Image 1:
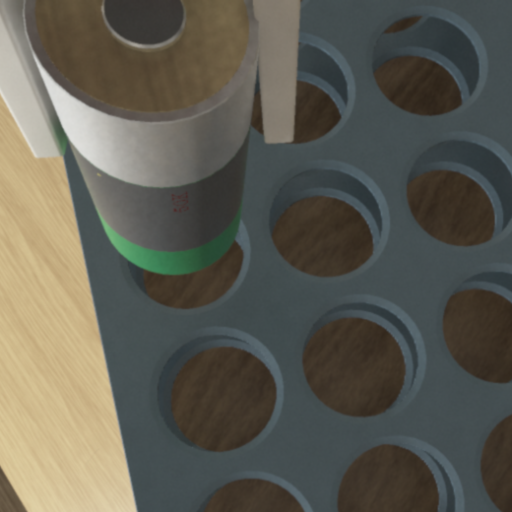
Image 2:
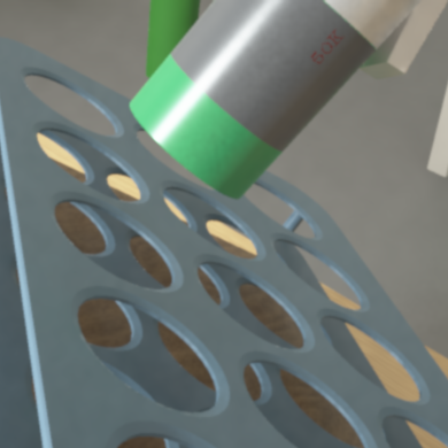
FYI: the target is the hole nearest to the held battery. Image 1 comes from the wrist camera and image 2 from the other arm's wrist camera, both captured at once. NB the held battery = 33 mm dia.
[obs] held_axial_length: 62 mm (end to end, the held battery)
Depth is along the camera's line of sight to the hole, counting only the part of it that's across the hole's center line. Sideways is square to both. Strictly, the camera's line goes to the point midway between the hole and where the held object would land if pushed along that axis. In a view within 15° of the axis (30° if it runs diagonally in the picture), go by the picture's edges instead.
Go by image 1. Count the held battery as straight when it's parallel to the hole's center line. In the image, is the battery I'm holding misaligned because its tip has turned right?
No

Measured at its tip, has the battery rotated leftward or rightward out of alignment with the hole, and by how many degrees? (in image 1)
Leftward, 8°

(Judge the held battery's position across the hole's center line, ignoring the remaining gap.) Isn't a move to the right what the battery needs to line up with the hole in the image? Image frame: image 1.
No

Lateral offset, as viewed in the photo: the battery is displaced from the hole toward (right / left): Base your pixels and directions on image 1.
Right
